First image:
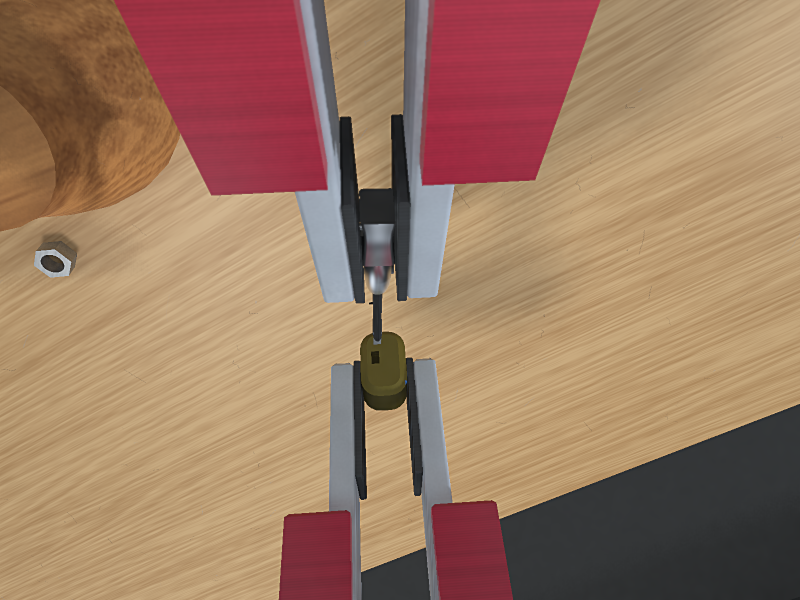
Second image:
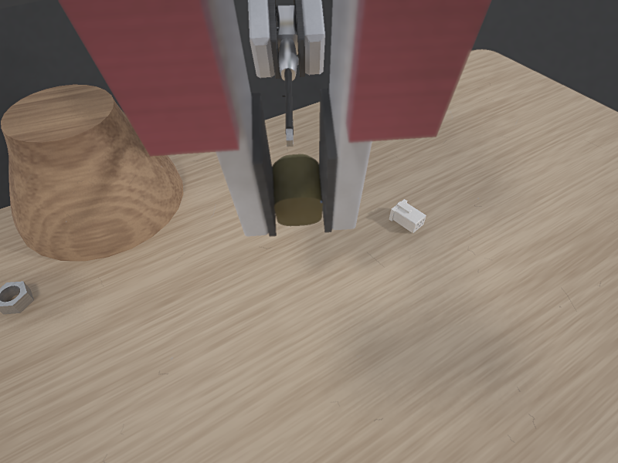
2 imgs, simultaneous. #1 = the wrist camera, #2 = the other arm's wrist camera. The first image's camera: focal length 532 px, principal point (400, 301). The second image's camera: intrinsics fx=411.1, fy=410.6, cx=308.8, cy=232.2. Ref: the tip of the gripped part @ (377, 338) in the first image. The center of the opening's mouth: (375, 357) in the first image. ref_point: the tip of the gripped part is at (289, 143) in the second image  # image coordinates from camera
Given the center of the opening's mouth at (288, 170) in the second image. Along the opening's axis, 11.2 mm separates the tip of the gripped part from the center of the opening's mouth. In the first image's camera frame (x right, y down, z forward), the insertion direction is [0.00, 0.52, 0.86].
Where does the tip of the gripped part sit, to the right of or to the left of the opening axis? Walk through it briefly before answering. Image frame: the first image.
Tip at (377, 338), opening at (375, 357)
Gap along the axis ≈ 11.2 mm
Pushed straight in, it lands at (378, 354)
Its miss has a component of 3.3 px right
Scale that way ≈ 3.08 px/mm
Offset = 3.3 / 3.08 = 1.1 mm
=> Right
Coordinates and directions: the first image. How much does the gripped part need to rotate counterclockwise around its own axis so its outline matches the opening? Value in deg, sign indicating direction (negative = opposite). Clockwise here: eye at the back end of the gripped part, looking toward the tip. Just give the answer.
0
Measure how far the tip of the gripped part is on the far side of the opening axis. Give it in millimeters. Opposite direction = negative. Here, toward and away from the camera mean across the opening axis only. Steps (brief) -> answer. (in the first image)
The first image: tip at (377, 338), opening at (375, 357)
The second image: tip at (289, 143), opening at (288, 170)
Let g be the gap along the axis, d the offset away from the first image's camera, and s the offset to the right in the first image
s ≈ 1.1 mm
In the first image it looks 5.7 mm out along the axis: 0.42 g + 0.91 d - 0.01 s = 5.7
In the second image it looks 9.3 mm out along the axis: 0.88 g - 0.48 d - 0.01 s = 9.3
Solving: g = 11.2 mm, d = 1.1 mm
=> 1.1
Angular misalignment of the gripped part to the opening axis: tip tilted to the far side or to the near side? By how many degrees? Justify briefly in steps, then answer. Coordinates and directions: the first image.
Tip at (377, 338)
50 mm back along its center line: (377, 234)
If it were straight, that would be at (369, 238)
The difference has a component of 3.5 px to the far side
At about 3.49 px/mm, that's 3.5 / 3.49 = 1.0 mm
Its back end leans asin(1.0 / 50) = 1° that way, so its tip points to the near side
=> Near side, 1 degree
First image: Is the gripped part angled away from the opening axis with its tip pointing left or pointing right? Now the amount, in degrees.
Left, 2 degrees
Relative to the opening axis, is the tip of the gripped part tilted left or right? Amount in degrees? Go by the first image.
Left, 2 degrees
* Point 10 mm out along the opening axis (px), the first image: (374, 343)
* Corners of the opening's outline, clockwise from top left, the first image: (371, 351), (378, 350), (379, 363), (371, 363)
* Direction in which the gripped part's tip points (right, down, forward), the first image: [-0.04, 0.53, 0.84]
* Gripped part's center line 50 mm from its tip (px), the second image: (287, 34)
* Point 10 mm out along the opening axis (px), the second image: (286, 144)
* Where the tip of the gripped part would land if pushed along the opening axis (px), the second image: (291, 172)
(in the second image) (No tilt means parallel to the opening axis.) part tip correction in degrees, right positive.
2
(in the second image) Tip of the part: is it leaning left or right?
Left.
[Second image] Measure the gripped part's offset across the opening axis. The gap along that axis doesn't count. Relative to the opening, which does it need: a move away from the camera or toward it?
toward
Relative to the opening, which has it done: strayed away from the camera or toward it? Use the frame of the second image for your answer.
away
